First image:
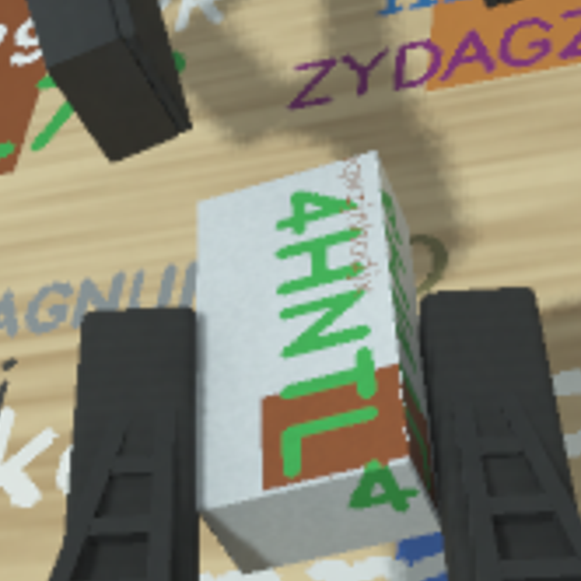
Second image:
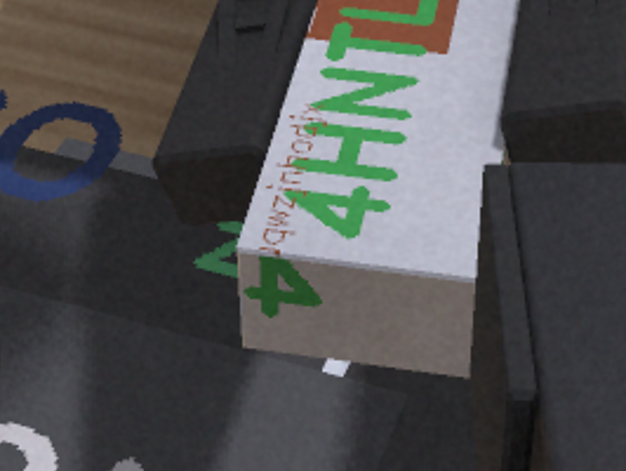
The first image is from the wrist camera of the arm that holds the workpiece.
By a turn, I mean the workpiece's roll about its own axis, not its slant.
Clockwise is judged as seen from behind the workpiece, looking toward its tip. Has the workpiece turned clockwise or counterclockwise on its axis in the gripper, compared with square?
Counterclockwise
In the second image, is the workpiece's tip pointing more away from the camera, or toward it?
Toward
